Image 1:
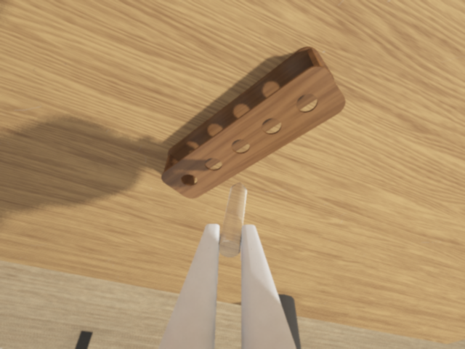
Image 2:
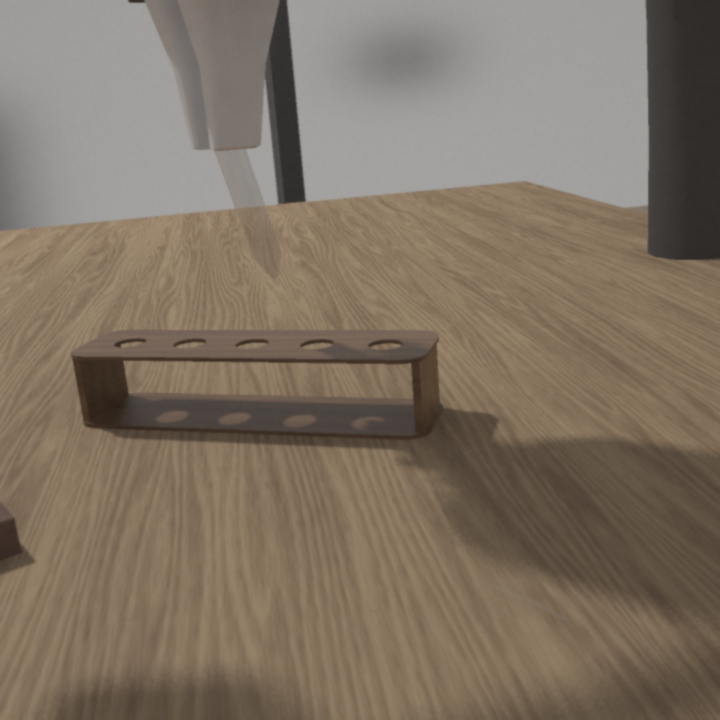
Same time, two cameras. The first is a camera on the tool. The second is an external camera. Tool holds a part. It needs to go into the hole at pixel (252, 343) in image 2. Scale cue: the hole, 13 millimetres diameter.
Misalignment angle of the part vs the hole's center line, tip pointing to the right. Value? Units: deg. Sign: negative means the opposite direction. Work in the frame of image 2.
13
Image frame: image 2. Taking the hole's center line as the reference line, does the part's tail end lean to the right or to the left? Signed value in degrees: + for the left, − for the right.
13
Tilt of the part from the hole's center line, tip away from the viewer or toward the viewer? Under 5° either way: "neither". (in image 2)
away
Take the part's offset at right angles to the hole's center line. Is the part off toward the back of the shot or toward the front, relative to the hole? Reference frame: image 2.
Toward the back
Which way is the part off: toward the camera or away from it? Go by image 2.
Away from the camera, 5 mm.
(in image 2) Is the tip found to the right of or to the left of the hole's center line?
right
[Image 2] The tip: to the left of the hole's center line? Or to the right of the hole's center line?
right
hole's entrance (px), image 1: (240, 146)
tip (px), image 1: (239, 183)
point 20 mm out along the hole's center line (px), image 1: (240, 166)
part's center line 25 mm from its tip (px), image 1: (236, 204)
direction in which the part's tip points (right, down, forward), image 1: [0.10, -0.47, 0.88]
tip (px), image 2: (275, 276)
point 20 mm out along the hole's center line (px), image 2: (246, 292)
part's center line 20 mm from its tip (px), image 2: (258, 229)
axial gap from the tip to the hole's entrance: 24 mm
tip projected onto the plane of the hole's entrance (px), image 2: (281, 336)
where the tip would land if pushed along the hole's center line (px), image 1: (239, 160)
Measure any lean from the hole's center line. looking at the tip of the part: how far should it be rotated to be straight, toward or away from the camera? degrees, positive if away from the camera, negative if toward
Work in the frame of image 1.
-17°
